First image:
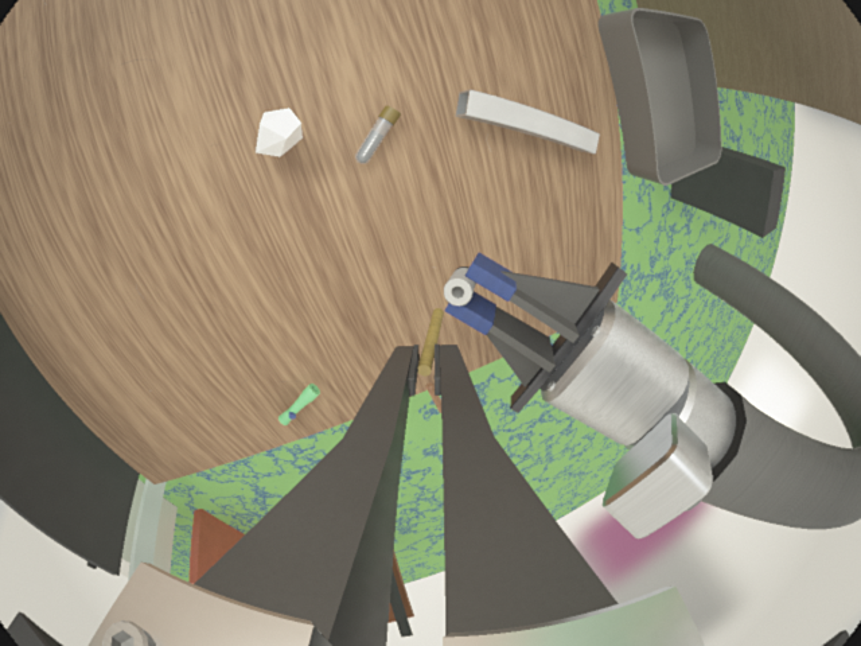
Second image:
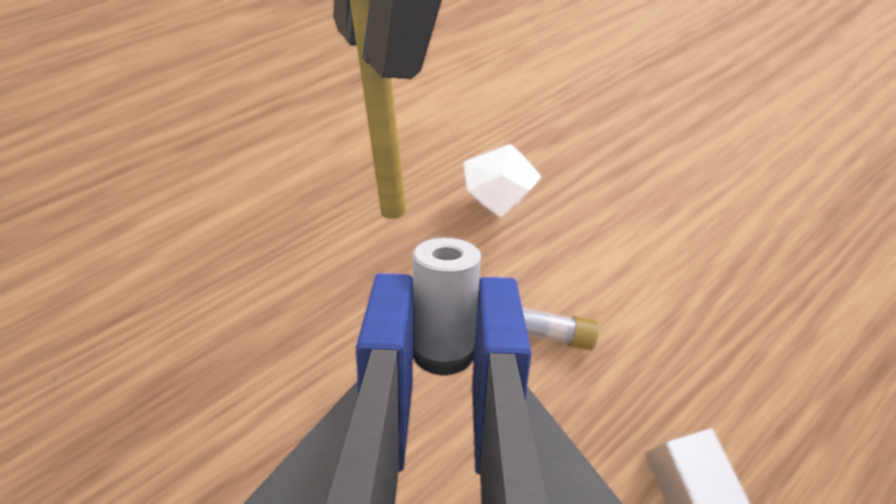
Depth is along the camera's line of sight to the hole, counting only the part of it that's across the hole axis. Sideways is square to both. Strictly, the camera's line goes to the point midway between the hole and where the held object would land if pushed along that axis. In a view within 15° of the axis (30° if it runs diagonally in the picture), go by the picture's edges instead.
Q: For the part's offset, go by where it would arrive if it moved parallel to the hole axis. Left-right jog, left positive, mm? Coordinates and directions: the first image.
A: -3 mm
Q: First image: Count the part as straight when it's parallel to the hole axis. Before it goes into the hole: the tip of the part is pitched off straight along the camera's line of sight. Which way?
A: Toward the lens
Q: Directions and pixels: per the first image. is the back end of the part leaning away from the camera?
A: yes
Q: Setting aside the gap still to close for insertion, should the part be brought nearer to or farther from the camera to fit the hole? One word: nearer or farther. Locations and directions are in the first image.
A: nearer
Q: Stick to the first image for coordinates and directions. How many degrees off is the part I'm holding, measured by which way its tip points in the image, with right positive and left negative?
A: -8°
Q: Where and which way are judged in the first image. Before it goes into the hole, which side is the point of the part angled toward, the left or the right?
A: It's angled toward the left.
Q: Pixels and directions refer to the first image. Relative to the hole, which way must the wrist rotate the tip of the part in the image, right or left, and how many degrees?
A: Right, 8 degrees
